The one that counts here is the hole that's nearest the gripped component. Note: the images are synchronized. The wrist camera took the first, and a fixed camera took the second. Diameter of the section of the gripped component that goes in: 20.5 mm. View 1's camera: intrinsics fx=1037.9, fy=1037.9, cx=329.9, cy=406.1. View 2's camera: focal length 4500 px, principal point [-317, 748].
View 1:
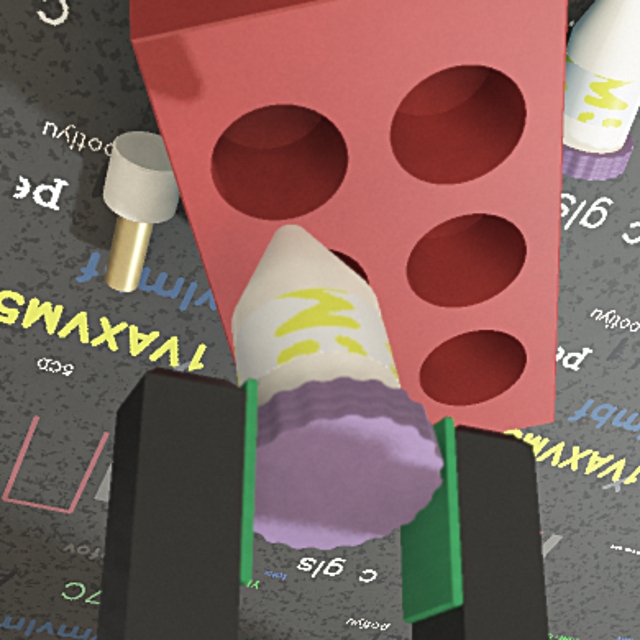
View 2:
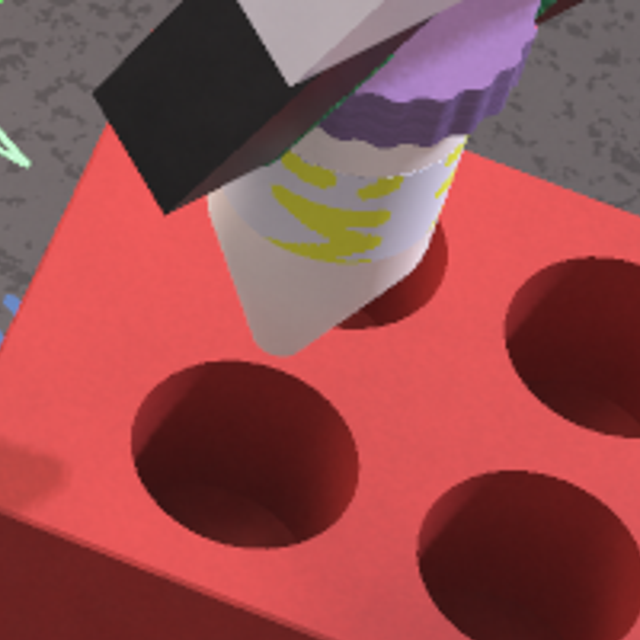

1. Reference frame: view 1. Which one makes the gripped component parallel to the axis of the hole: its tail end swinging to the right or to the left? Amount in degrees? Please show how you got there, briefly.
Tip at [290, 238]
30 mm back along its center line: [317, 381]
If it were straight, that would be at [316, 384]
The difference has a component of 1.4 px to the right
At about 7.65 px/mm, that's 1.4 / 7.65 = 0.2 mm
Its tail end leans asin(0.2 / 30) = 0° that way
So: 0°
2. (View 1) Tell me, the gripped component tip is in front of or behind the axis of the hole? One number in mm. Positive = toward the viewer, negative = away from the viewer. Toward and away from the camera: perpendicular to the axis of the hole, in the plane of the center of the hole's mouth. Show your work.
View 1: tip at [290, 238], hole at [280, 165]
View 2: tip at [279, 334], hole at [245, 453]
Let g be the gap along the axis, d the offset away from view 1's camera, and s the offset to the right in view 1
s ≈ -0.5 mm
In view 1 it looks 10.7 mm out along the axis: 0.59 g + 0.81 d = 10.7
In view 2 it looks -0.7 mm across the axis (right is positive): 1.0 d + 0.08 s = -0.7
Solving: g = 19.0 mm, d = -0.7 mm
So: +0.7
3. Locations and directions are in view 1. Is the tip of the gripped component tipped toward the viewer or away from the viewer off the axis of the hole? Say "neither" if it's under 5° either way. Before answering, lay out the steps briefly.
Tip at [290, 238]
30 mm back along its center line: [317, 381]
If it were straight, that would be at [316, 384]
The difference has a component of 2.9 px toward the viewer
At about 5.13 px/mm, that's 2.9 / 5.13 = 0.6 mm
Its tail end leans asin(0.6 / 30) = 1° that way, so its tip points away from the viewer
So: neither
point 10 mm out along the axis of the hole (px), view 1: [287, 203]
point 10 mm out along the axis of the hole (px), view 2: [266, 392]
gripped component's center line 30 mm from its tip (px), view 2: [346, 124]
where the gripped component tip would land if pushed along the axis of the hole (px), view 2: [236, 454]
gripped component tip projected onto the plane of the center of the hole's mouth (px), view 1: [276, 162]
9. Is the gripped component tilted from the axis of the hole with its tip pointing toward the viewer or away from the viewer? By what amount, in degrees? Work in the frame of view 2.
0°
